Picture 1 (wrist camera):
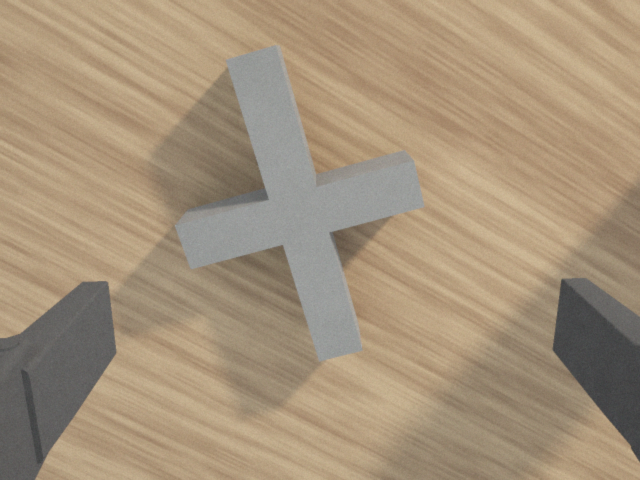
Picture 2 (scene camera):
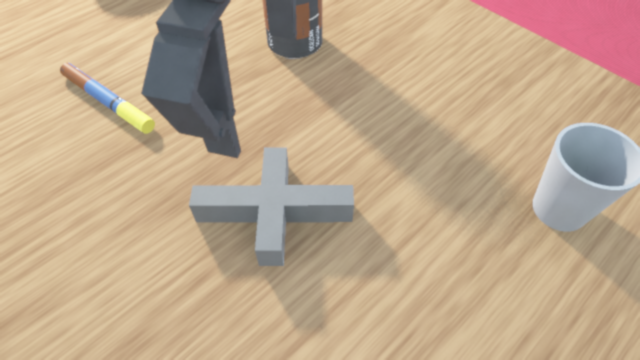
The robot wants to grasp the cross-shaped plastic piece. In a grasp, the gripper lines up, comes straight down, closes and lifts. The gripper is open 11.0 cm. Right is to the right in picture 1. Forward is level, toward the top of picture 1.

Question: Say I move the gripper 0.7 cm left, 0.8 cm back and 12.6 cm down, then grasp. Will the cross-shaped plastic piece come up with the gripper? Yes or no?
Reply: No
